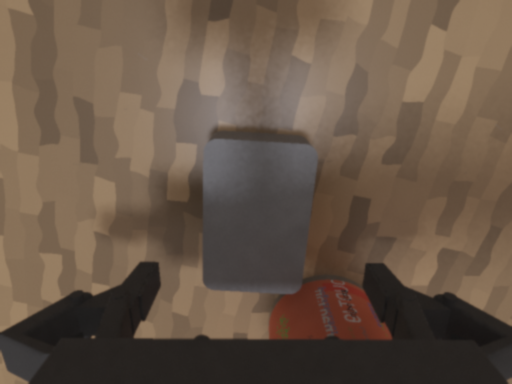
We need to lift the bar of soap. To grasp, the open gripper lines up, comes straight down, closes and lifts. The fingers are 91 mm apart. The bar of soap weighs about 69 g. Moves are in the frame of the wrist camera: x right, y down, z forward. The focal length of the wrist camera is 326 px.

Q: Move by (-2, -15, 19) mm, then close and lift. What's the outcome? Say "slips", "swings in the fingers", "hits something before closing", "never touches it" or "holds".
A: holds

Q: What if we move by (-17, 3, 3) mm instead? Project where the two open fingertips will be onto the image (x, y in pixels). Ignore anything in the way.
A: (125, 278) and (324, 279)

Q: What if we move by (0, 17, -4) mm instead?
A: (157, 314) and (366, 315)

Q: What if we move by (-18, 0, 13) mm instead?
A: (131, 267) and (318, 268)

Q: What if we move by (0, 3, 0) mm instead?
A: (159, 279) and (362, 281)

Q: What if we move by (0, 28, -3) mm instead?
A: (158, 338) and (365, 339)

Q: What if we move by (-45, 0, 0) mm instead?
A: (59, 273) and (263, 274)
